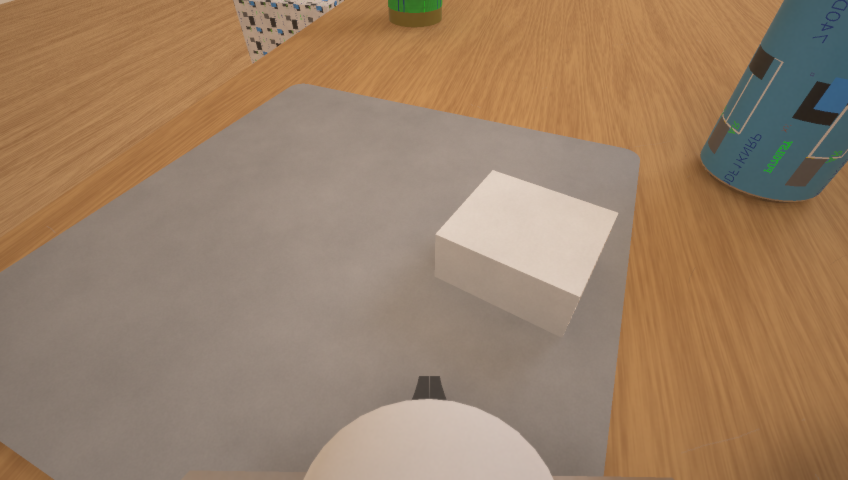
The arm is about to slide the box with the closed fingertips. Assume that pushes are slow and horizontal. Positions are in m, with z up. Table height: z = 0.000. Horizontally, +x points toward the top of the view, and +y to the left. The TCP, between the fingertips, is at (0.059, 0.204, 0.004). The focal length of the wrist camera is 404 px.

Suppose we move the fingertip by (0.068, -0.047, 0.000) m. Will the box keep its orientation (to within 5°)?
Yes

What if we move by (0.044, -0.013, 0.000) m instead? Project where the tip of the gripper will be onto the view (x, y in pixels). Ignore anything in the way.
(456, 297)
